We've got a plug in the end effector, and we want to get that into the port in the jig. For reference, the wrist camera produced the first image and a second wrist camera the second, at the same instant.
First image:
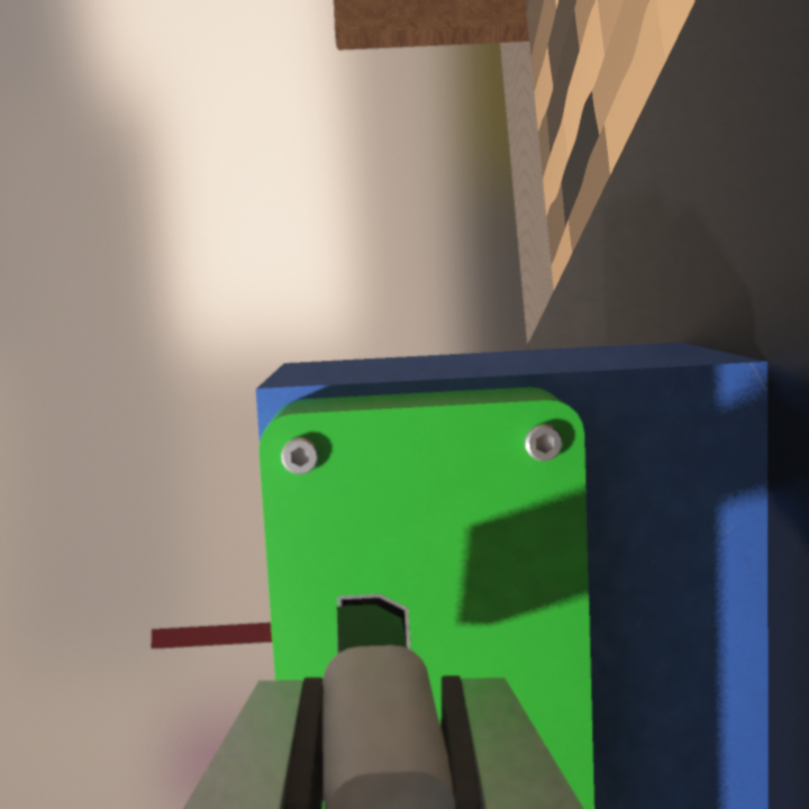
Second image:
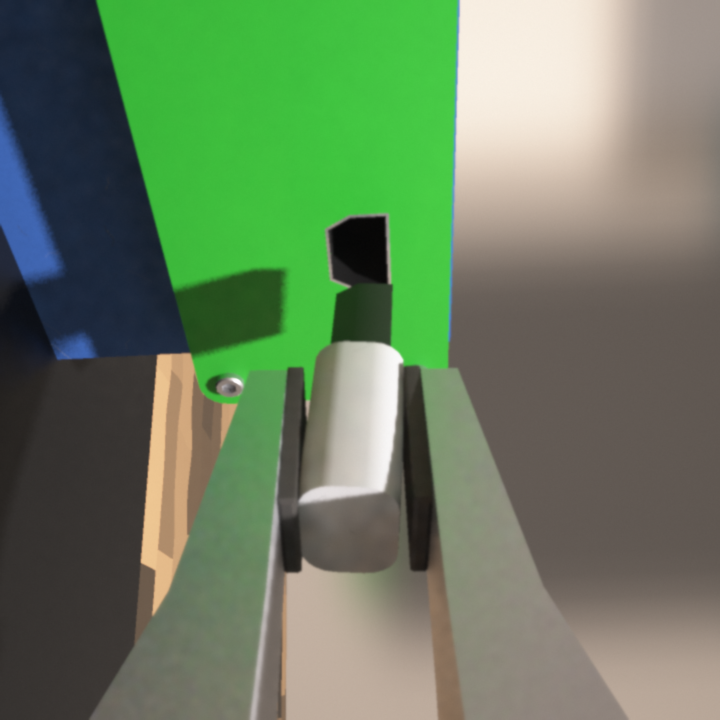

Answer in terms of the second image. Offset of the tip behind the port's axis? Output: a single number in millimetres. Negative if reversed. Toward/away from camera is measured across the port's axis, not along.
3.3
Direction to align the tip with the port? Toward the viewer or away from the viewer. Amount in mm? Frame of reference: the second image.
Toward, 3.3 mm
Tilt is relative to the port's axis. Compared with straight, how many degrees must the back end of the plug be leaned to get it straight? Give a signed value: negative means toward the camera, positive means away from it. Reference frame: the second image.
+4°
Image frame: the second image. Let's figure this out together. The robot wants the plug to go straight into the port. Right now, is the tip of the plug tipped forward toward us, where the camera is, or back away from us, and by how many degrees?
Back away from us, 4 degrees.
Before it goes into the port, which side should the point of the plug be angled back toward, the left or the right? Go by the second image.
It should be angled back toward the left.
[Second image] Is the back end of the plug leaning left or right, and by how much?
Left, 3°
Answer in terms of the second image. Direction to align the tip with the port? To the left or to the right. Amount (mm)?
Left, 0.6 mm
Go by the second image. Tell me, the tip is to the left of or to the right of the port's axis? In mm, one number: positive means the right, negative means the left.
0.6
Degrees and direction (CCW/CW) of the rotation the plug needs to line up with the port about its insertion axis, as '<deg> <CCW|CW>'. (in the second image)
3 CCW
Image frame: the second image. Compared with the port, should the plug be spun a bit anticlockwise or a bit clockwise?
anticlockwise
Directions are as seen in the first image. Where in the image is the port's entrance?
x=375, y=644
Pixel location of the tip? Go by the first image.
x=369, y=652
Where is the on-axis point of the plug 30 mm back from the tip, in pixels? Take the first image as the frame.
x=385, y=794
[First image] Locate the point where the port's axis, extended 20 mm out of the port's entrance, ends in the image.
x=374, y=709
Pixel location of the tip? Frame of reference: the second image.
x=364, y=318
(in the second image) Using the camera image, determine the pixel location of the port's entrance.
x=358, y=253
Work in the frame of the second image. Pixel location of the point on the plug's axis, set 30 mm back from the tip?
x=353, y=474
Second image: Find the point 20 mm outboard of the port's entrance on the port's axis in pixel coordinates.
x=360, y=345
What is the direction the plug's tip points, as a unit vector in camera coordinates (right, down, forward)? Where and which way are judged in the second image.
[0.05, -0.65, 0.75]
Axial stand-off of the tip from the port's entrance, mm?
10.9 mm
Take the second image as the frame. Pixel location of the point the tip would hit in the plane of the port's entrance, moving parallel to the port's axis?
x=363, y=270
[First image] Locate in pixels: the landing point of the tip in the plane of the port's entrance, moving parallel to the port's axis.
x=370, y=621
